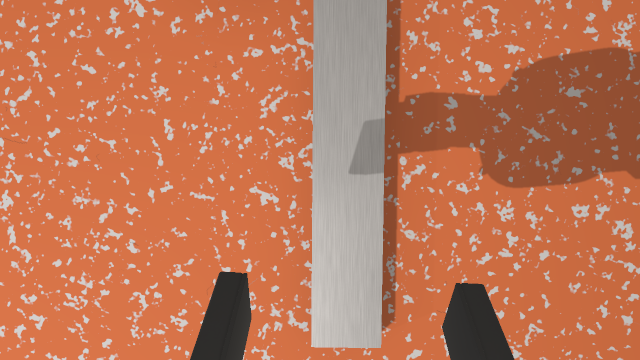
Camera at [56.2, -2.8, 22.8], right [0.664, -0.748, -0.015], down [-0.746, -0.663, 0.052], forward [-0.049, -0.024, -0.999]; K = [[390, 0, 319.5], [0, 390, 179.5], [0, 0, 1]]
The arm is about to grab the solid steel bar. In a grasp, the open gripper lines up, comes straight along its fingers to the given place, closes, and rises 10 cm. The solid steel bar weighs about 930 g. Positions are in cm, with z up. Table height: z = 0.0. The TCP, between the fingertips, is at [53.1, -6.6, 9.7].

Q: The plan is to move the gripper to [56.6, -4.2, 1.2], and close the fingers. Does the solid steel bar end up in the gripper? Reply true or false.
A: true

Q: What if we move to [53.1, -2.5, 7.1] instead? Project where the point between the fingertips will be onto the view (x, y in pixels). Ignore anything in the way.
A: [269, 211]

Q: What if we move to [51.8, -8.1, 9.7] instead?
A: [356, 358]

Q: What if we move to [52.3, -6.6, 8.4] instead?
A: [331, 305]

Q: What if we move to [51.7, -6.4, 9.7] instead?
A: [317, 327]

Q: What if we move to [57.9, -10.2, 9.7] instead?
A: [524, 268]

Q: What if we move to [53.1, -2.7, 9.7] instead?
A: [264, 226]

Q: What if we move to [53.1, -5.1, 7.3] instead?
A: [317, 254]
